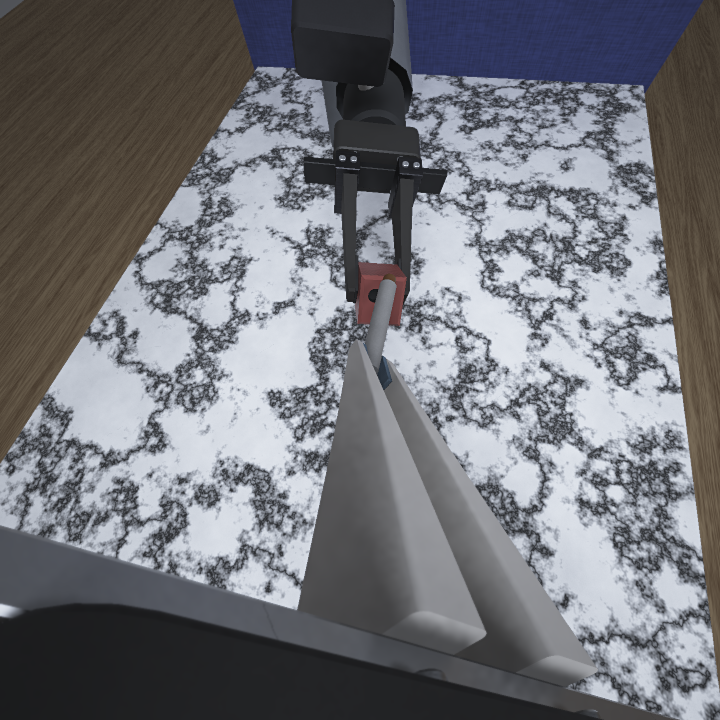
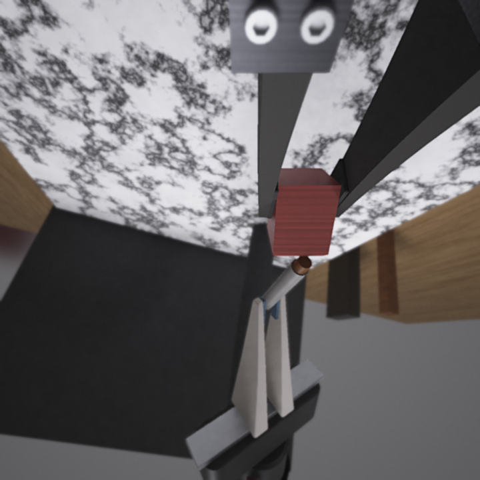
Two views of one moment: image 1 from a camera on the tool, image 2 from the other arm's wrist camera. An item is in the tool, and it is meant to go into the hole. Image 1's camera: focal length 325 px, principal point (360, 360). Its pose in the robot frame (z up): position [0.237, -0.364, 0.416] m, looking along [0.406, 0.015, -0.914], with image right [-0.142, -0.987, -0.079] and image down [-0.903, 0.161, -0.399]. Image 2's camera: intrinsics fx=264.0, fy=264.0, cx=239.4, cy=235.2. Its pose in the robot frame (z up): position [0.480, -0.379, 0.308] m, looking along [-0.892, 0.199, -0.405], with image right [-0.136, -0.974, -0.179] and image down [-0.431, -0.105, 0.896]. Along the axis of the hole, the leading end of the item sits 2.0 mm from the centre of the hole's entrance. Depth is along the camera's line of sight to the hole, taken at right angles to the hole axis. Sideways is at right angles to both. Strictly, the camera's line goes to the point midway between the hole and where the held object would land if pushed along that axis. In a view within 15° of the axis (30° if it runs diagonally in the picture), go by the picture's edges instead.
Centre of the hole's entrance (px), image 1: (375, 295)
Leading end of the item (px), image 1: (389, 278)
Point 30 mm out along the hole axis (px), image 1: (381, 313)
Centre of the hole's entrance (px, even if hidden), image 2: (287, 246)
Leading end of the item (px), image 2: (305, 261)
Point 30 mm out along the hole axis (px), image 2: (283, 291)
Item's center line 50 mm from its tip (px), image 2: (272, 296)
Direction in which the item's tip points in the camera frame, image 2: [0.23, -0.53, -0.82]
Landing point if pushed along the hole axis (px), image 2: (305, 258)
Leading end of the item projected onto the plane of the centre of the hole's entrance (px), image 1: (389, 277)

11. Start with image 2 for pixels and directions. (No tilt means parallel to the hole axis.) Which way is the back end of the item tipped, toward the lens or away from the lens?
Away from the lens

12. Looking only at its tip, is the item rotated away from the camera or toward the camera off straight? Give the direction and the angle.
Toward the camera, 26°

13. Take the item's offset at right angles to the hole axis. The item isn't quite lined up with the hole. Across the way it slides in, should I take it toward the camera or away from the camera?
away

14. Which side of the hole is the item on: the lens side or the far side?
the lens side

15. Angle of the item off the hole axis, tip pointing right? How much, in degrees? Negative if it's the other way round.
20
